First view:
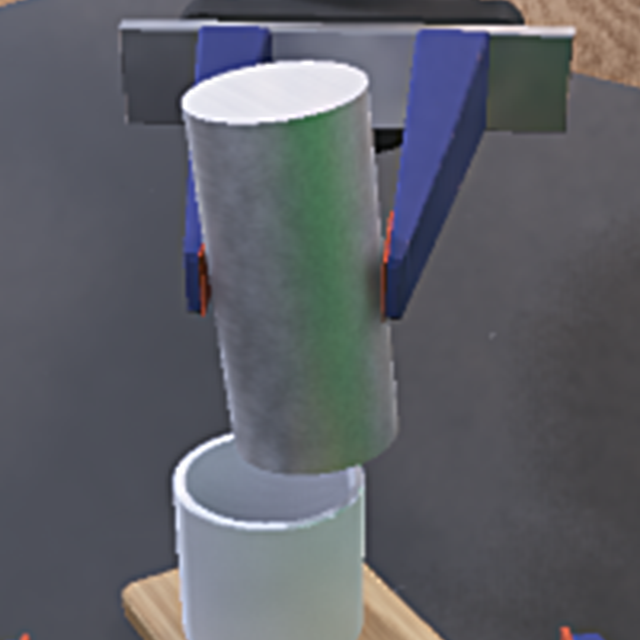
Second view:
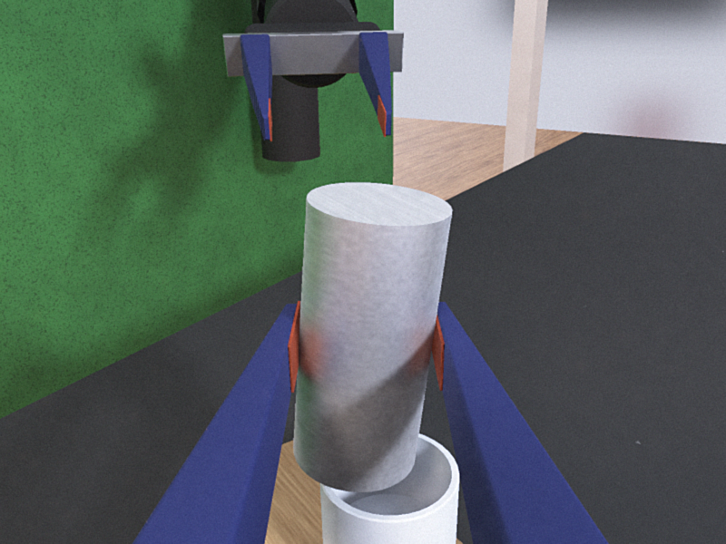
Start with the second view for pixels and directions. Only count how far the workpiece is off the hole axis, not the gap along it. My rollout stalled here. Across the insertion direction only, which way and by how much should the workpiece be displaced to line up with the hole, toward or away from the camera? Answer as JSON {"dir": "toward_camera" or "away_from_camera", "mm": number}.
{"dir": "away_from_camera", "mm": 2.5}

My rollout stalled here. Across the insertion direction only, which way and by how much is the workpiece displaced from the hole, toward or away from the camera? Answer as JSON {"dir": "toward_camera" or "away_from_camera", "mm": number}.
{"dir": "toward_camera", "mm": 2.5}

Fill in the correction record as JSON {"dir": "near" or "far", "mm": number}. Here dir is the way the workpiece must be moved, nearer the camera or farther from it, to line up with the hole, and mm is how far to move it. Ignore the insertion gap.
{"dir": "far", "mm": 2.5}

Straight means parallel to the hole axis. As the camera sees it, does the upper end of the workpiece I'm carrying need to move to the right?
No

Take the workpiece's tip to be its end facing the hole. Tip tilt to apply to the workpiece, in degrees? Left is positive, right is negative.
-5.8°

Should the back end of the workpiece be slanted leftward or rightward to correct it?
It should be slanted leftward.

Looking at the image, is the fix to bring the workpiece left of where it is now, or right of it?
The fix is to bring it right.

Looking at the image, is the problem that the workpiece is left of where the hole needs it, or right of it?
It's left of it.

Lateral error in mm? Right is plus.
-9.1 mm
